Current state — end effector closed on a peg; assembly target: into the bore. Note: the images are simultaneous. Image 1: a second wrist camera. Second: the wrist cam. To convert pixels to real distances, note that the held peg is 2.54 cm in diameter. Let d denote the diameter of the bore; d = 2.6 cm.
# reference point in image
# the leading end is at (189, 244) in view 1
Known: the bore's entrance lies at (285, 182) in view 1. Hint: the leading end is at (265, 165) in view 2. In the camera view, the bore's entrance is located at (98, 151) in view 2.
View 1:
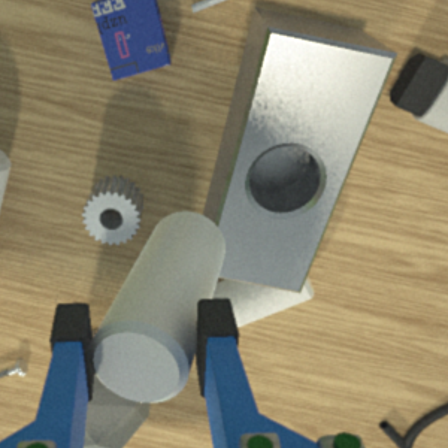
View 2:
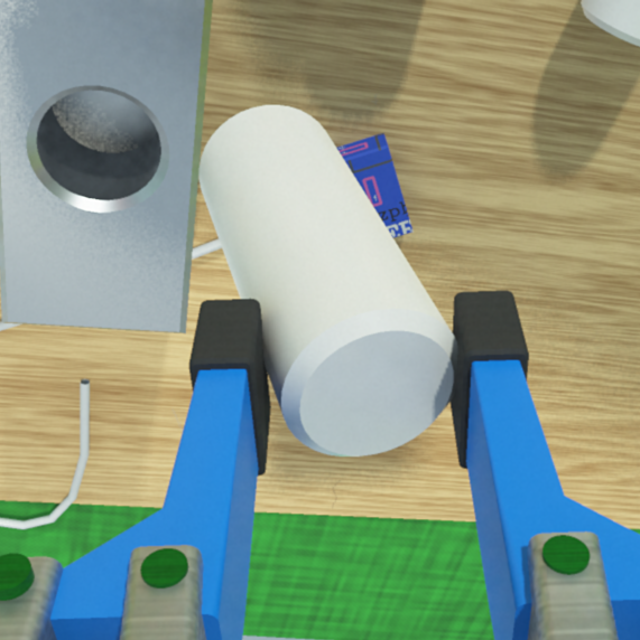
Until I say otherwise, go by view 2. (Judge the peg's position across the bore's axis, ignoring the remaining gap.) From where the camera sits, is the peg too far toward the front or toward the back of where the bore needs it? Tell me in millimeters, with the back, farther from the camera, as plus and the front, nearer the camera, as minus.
-15.9 mm
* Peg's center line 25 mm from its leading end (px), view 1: (173, 280)
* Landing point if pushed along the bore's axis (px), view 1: (190, 206)
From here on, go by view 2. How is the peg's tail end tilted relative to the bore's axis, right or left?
Right
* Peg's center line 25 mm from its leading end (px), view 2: (299, 233)
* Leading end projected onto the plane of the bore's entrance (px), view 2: (258, 96)
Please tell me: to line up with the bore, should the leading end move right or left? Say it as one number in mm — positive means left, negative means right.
32.5
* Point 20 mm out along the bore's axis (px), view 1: (292, 205)
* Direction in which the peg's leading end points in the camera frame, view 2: [-0.30, -0.58, 0.76]
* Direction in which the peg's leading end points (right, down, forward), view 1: [0.25, -0.55, 0.80]
